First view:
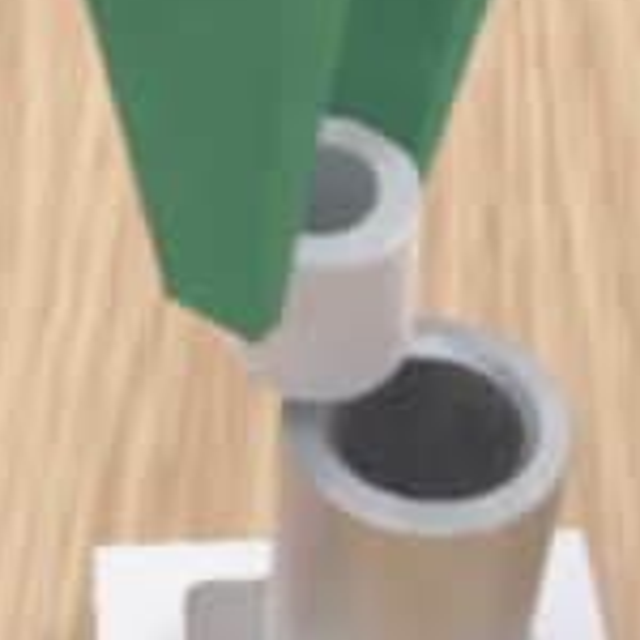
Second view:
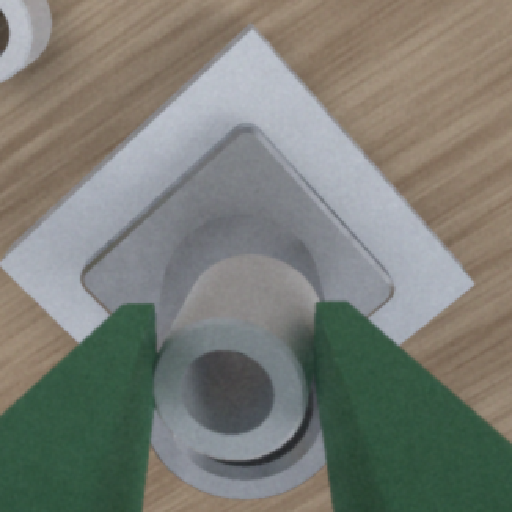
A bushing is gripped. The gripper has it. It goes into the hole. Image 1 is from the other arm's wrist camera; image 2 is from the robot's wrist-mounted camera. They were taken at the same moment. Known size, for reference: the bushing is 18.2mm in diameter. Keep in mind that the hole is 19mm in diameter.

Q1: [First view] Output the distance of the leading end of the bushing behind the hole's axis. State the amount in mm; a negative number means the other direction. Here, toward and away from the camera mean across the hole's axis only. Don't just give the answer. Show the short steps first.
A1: The first view: leading end at (318, 324), hole at (428, 417)
The second view: leading end at (254, 319), hole at (245, 409)
Let g be the gap along the axis, d the offset away from the first view's camera, and s the offset to the right in the first view
s ≈ -11.6 mm
In the first view it looks 7.4 mm out along the axis: 0.68 g + 0.73 d + 0.03 s = 7.4
In the second view it looks -11.7 mm out along the axis: 0.42 g - 0.44 d + 0.79 s = -11.7
Solving: g = 2.6 mm, d = 8.2 mm
Answer: +8.2

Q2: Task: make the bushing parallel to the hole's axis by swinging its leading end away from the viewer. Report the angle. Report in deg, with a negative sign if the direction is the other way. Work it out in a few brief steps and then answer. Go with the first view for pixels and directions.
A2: Leading end at (318, 324)
20 mm back along its center line: (319, 196)
If it were straight, that would be at (330, 170)
The difference has a component of 24.7 px toward the viewer
At about 7.2 px/mm, that's 24.7 / 7.2 = 3.4 mm
Its back end leans asin(3.4 / 20) = 10° that way, so its leading end points away from the viewer
Answer: -10

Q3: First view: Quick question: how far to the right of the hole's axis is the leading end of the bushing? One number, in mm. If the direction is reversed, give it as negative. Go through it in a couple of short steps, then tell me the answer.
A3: Leading end at (318, 324), hole at (428, 417)
Gap along the axis ≈ 2.6 mm
Pushed straight in, it lands at (317, 343)
Its miss has a component of 119.1 px to the left
Scale that way ≈ 10.3 px/mm
Offset = 119.1 / 10.3 = 11.6 mm
Answer: -11.6

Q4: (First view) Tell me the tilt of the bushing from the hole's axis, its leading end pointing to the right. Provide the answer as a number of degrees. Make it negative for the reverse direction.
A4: +2
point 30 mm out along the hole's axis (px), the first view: (462, 182)
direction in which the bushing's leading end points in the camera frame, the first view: [0.05, 0.38, 0.92]
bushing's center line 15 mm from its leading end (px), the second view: (235, 369)
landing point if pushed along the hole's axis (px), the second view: (253, 313)

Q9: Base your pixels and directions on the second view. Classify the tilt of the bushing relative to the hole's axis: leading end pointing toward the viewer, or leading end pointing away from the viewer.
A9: toward

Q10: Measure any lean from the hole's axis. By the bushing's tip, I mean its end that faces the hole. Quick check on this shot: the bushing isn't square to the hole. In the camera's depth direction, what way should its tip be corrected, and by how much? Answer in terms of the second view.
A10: Away from the camera, 3°
